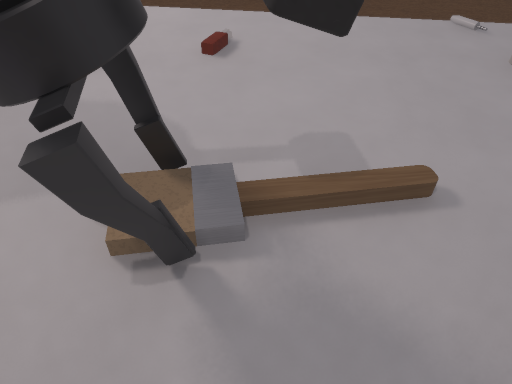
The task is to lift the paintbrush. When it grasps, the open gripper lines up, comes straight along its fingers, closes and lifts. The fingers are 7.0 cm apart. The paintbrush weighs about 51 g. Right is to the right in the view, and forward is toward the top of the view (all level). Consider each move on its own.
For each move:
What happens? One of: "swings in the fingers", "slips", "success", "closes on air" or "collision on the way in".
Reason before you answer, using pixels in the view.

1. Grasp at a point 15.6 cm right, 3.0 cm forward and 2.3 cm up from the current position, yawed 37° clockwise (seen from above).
Open fingertips: (432, 179) and (443, 120)
Their height above the table: 2.9 cm
Way in: clear.
Between the pads: nothing. They close 1.5 cm short of it.
Answer: closes on air

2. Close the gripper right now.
Open fingertips: (175, 169) and (180, 251)
Their height above the table: 0.5 cm
Way in: clear.
The fingers overlap it by 0.9 cm from their tips.
Width at the pads: 5.4 cm
Once gripped, the pads press on it head-on.
Weight: about 51 g
Center of mass: (242, 198)
The pads can hold that.
Answer: success
